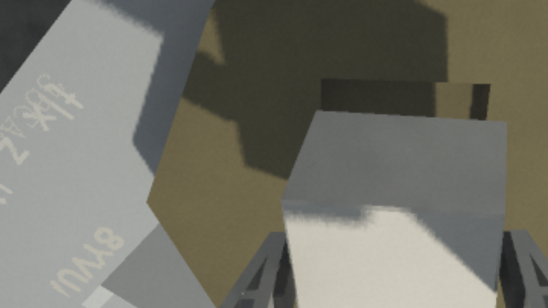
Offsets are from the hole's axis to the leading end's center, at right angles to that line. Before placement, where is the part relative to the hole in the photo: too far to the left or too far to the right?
It's too far to the right.
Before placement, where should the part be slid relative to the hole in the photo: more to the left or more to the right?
It should be slid more to the left.
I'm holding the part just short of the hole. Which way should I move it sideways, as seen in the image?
Left.
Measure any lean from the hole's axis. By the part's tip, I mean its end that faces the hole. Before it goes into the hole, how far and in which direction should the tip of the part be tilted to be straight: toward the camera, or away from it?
6° away from the camera
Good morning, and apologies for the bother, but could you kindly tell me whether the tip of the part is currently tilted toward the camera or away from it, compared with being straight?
Toward
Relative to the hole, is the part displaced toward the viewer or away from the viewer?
Toward the viewer
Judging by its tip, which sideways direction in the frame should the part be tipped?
Left
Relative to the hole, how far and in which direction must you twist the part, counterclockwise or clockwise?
Twist it 3° clockwise.
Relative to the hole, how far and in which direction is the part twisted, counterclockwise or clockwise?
It's twisted 3° counterclockwise.
